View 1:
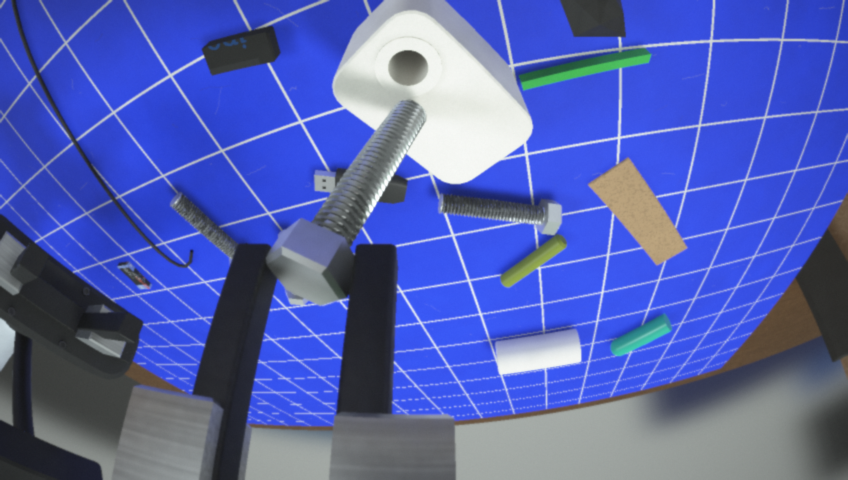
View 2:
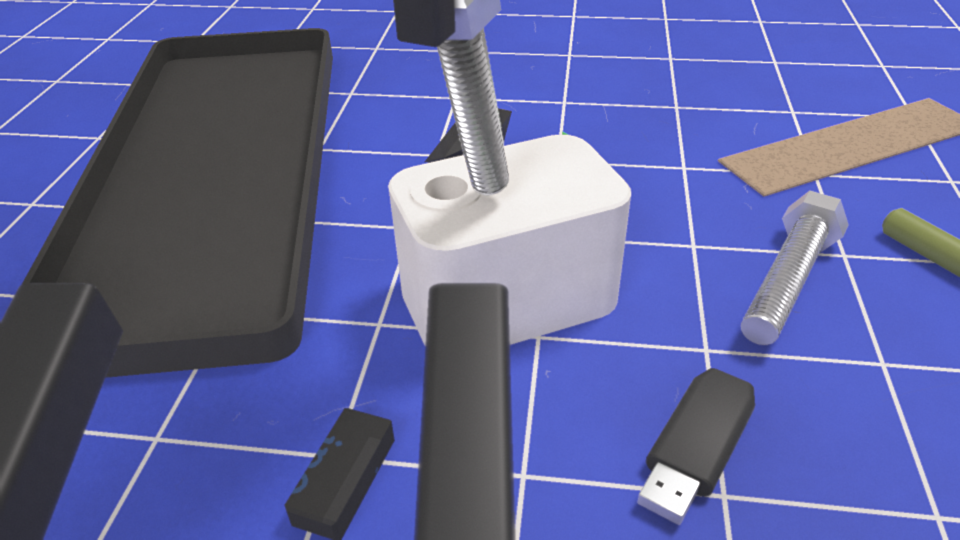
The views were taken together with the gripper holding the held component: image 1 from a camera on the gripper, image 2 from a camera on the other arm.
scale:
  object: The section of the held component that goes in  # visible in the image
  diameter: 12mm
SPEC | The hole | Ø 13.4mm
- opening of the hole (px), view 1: (408, 68)
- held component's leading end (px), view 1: (410, 113)
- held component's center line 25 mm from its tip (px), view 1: (381, 156)
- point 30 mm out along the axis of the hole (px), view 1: (404, 114)
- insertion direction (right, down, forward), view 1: [0.00, -0.76, 0.65]
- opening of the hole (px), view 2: (446, 187)
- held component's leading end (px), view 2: (490, 181)
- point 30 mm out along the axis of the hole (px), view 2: (440, 98)
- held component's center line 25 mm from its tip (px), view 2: (478, 122)
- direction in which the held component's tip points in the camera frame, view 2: [0.14, 0.52, 0.84]
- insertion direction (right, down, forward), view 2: [0.02, 0.76, 0.65]
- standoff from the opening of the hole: 5.6 mm
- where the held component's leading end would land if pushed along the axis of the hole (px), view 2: (490, 196)
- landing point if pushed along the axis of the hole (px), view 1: (411, 105)

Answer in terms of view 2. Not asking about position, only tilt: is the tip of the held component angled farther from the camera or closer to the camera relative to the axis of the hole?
farther

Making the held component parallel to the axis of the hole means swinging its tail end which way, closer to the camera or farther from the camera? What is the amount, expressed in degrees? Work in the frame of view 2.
17° farther

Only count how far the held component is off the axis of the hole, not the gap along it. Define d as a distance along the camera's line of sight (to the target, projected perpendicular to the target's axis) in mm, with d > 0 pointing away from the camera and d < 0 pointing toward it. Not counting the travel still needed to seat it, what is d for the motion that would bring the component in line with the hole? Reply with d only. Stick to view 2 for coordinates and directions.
5.8

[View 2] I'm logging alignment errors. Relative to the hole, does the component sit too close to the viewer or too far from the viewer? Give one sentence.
It sits too close to the viewer.

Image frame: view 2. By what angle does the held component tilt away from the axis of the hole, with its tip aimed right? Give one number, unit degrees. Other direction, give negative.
7

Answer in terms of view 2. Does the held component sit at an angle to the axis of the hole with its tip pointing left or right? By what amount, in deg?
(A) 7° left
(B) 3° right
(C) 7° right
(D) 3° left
C
